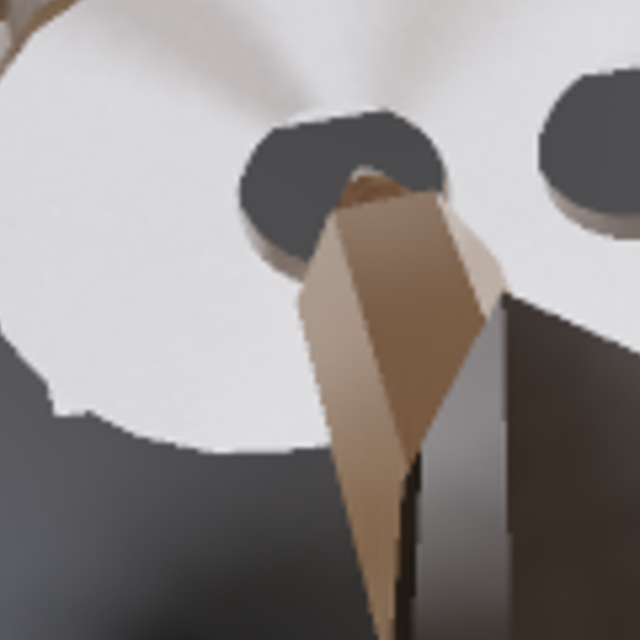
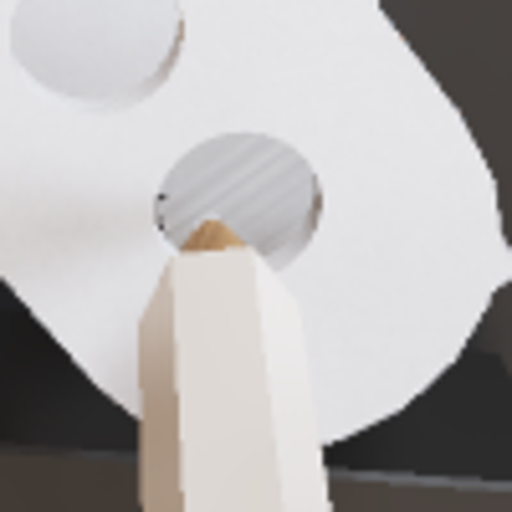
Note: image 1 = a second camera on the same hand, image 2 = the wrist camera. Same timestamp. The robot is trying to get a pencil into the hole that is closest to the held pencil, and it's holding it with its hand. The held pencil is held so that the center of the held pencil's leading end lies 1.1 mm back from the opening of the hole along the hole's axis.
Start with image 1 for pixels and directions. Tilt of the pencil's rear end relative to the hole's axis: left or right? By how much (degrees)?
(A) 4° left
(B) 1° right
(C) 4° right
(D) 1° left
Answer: C
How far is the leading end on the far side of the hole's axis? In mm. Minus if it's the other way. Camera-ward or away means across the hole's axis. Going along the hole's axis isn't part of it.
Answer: -2
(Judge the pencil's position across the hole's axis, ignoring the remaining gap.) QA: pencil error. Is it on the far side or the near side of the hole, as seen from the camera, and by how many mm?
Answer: Near side, 2 mm
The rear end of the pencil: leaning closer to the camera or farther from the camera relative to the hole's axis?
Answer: closer
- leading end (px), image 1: (362, 176)
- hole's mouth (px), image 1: (344, 198)
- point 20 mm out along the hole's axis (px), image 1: (373, 386)
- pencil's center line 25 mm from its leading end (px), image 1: (430, 379)
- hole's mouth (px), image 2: (238, 208)
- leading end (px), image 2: (210, 218)
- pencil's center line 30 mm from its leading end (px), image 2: (229, 445)
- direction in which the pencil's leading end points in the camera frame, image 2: [-0.04, -0.31, 0.95]
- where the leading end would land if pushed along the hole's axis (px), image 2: (208, 211)
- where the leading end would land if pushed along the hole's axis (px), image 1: (361, 167)
